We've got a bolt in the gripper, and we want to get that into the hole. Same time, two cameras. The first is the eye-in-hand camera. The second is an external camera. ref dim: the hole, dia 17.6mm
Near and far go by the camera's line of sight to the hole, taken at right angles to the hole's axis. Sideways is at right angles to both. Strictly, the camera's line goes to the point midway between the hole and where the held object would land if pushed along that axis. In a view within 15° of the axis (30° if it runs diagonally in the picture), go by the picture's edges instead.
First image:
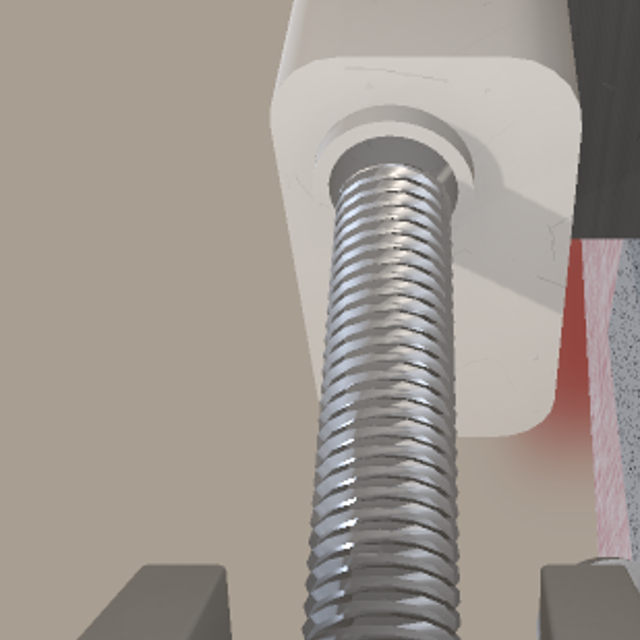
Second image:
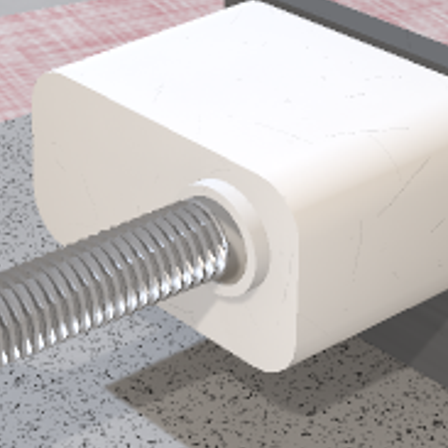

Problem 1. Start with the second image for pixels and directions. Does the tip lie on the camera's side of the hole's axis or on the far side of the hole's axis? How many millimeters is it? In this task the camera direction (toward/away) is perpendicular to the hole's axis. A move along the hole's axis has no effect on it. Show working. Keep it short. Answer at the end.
The second image: tip at (203, 237), hole at (212, 240)
The first image: tip at (393, 205), hole at (393, 191)
Let g be the gap along the axis, d the offset away from the second image's camera, and s the offset downward in the second image
s ≈ -1.2 mm
In the second image it looks 1.3 mm out along the axis: 0.79 g + 0.61 d = 1.3
In the first image it looks 0.1 mm across the axis (right is positive): 0.73 d + 0.69 s = 0.1
Solving: g = 0.7 mm, d = 1.3 mm
Answer: Far side, 1.3 mm

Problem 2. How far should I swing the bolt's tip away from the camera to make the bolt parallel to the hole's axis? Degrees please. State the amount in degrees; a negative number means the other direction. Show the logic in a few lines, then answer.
If it were straight, the bolt would be seen about 53° from end-on
It's seen about 56° from end-on
Its tail end leans 56 - 53 = 3° away from the camera, so its tip points towards the camera
Answer: 3

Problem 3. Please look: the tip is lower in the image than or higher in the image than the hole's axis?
Higher

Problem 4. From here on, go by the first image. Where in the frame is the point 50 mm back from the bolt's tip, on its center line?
(385, 519)

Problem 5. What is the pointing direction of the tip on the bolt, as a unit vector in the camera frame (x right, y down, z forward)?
[-0.03, -0.81, 0.58]

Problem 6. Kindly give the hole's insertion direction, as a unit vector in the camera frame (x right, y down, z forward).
[0.00, -0.78, 0.63]

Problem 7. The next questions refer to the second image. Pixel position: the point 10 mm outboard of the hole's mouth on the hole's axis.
(172, 257)

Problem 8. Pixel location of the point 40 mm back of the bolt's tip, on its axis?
(28, 307)

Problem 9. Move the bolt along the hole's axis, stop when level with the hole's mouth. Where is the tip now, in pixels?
(205, 236)

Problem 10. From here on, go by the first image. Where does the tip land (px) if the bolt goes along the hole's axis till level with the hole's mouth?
(393, 202)

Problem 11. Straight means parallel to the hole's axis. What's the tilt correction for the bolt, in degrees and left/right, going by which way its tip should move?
2° right

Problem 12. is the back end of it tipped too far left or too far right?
right

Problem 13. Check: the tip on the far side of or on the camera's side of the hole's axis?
Far side

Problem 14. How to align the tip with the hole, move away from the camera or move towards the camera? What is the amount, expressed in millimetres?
Towards, 1.7 mm
